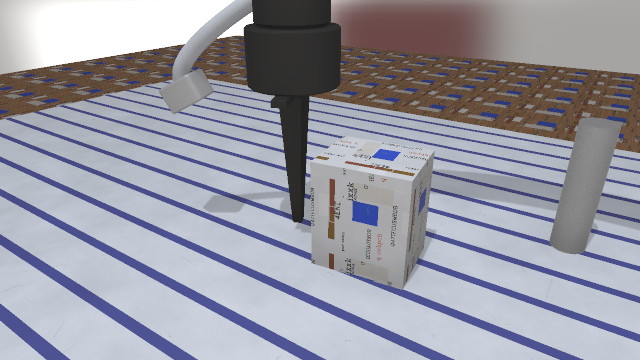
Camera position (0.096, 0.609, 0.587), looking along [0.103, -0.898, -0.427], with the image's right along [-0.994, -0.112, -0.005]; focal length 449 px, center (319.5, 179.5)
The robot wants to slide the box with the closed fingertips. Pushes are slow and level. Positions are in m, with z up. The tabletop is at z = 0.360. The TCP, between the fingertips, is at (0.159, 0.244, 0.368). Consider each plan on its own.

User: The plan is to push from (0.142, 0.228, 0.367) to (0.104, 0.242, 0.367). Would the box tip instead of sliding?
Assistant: No.

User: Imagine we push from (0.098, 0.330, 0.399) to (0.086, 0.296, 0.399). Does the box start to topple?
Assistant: No

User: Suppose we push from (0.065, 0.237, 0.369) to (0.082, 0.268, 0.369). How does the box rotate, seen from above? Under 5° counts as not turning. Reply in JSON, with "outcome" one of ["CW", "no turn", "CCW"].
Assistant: {"outcome": "no turn"}
